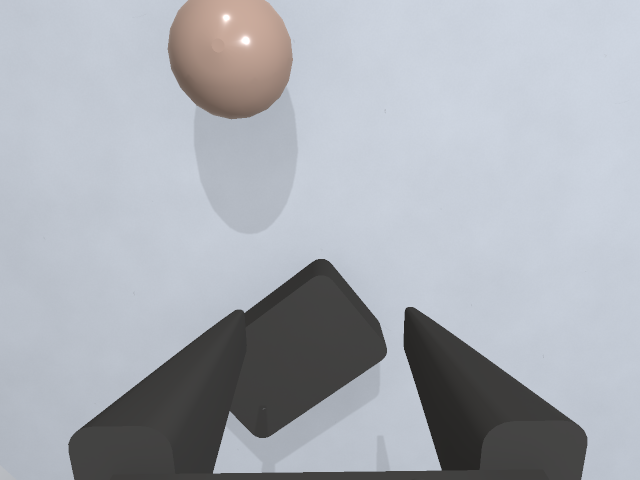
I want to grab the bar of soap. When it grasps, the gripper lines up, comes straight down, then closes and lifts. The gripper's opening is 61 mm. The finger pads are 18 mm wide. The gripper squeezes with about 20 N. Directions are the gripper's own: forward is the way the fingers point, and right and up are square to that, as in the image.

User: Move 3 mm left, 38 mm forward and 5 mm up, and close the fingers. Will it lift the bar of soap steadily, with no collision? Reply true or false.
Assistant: false

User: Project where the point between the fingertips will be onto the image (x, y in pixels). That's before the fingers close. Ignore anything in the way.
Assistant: (317, 282)
